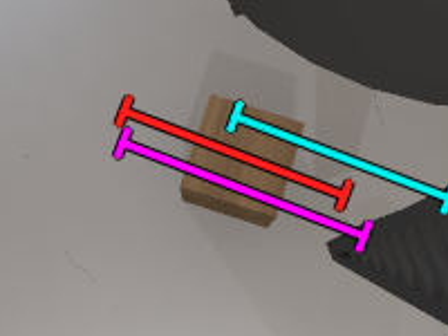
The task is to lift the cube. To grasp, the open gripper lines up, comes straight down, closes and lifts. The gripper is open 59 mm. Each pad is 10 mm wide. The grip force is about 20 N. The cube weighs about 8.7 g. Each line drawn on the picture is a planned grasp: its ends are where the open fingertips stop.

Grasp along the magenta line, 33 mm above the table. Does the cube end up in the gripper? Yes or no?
No
